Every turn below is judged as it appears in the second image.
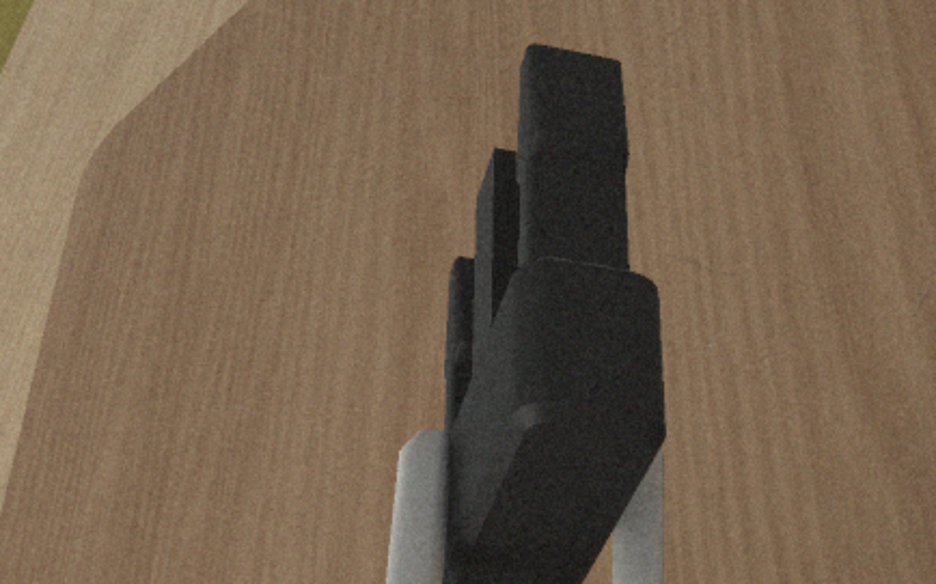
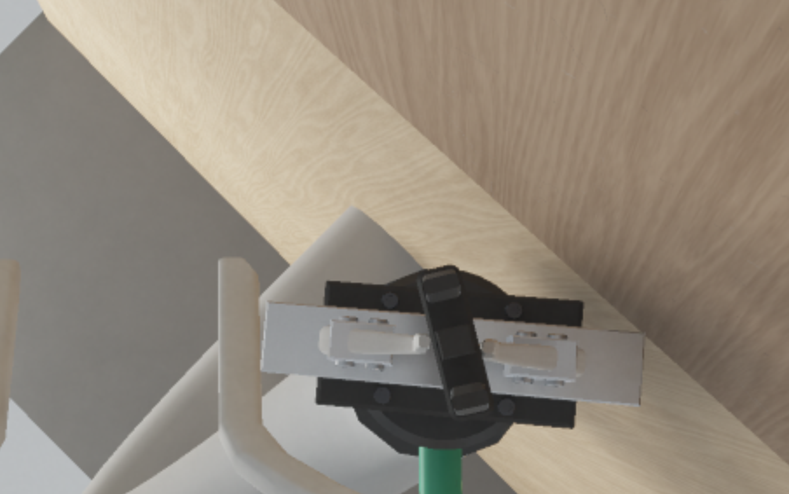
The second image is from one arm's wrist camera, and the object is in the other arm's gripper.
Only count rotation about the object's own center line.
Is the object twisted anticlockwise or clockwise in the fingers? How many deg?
18° anticlockwise
